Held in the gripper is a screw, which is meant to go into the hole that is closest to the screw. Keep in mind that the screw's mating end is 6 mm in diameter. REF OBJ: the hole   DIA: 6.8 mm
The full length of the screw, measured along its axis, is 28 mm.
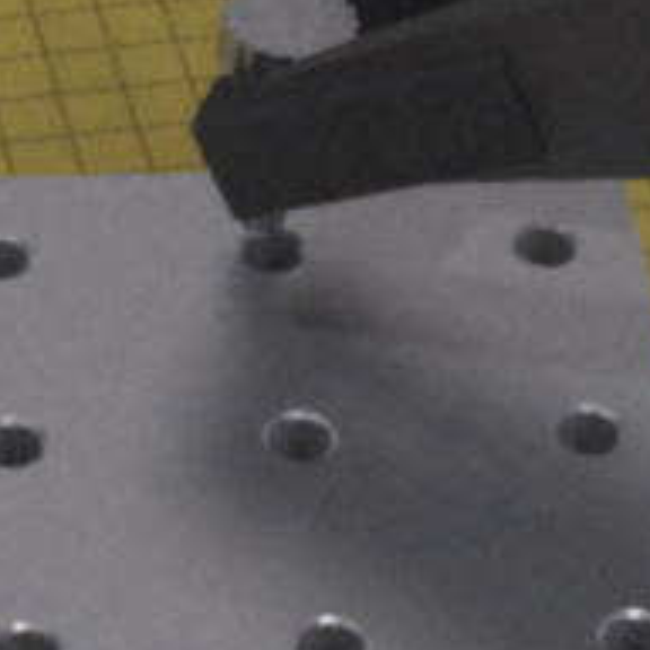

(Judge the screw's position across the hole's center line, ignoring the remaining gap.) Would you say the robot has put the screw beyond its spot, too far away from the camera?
Yes
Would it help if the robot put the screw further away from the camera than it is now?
No
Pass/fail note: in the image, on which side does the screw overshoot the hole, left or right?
Left
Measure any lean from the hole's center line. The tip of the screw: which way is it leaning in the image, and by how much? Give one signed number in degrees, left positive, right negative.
3°
